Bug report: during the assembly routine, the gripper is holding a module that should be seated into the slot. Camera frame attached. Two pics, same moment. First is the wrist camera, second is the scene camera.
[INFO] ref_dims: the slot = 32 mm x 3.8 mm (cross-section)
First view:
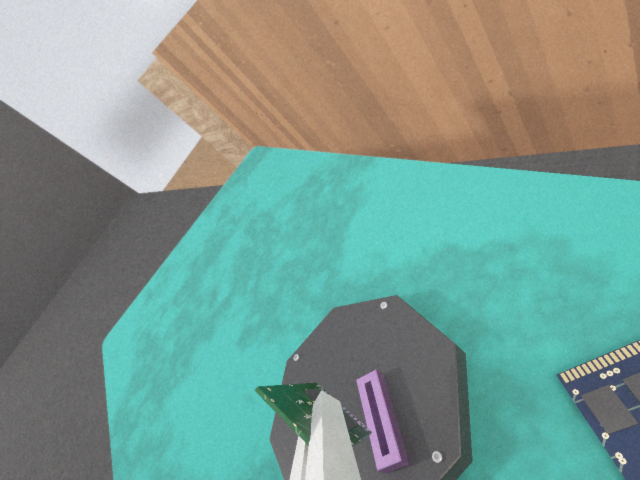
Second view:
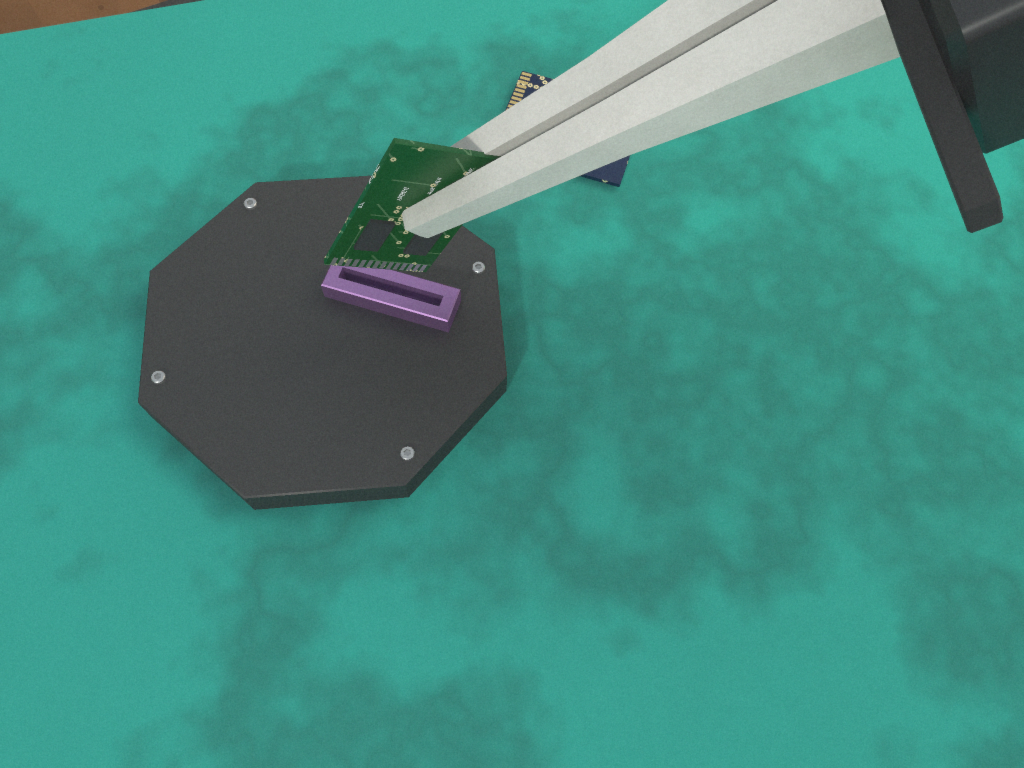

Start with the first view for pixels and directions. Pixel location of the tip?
(342, 407)
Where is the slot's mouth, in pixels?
(376, 415)
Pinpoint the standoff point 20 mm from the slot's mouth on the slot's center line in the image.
(349, 402)
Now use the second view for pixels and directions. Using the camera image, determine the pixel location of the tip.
(376, 266)
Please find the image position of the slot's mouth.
(390, 286)
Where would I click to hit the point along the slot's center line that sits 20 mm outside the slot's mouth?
(383, 249)
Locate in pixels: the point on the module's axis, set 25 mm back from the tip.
(410, 215)
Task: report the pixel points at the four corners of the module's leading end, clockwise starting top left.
(323, 259), (424, 267), (425, 272), (324, 265)
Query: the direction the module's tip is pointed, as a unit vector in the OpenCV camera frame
[-0.47, 0.41, 0.78]
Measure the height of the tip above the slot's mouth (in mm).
18.5
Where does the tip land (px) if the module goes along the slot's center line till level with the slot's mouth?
(383, 299)
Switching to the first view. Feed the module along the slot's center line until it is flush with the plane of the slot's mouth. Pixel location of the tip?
(366, 419)
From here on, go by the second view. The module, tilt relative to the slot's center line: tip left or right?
Left
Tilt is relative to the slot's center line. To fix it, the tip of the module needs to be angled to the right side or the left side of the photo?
It needs to be angled to the right side.
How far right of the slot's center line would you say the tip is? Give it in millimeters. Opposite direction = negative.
-2.8
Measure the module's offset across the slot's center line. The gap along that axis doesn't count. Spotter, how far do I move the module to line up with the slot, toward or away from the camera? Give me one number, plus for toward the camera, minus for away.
-4.0 mm
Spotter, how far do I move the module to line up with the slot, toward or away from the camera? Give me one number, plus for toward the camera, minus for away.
-4.0 mm
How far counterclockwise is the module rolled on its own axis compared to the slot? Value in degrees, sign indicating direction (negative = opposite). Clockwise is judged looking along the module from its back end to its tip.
30
